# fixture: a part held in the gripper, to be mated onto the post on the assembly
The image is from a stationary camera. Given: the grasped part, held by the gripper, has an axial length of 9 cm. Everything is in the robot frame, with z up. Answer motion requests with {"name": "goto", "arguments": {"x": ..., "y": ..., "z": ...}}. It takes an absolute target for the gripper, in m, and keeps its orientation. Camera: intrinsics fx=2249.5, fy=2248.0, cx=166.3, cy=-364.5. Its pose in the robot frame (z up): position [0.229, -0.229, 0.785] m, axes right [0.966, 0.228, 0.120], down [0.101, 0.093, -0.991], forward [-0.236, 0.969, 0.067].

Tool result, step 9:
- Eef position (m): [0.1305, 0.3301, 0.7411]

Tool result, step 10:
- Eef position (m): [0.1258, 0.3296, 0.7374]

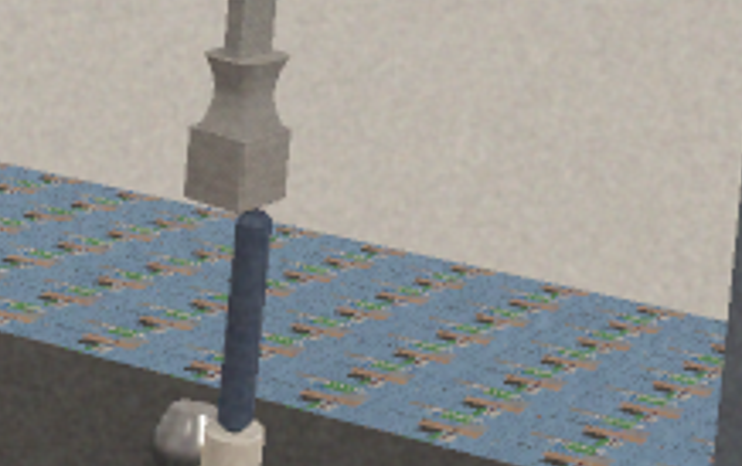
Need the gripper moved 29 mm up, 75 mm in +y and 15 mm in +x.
{"name": "goto", "arguments": {"x": 0.1408, "y": 0.4046, "z": 0.7664}}
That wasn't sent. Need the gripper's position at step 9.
[0.1305, 0.3301, 0.7411]
